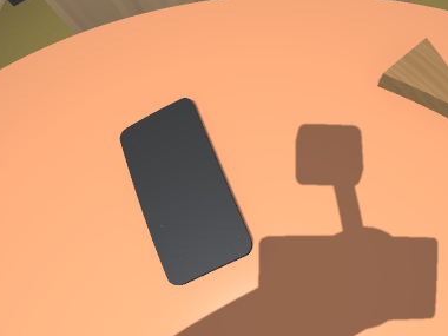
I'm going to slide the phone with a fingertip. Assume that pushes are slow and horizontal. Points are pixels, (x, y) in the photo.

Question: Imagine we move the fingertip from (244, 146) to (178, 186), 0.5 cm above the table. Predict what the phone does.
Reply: It slides along with almost no turn.
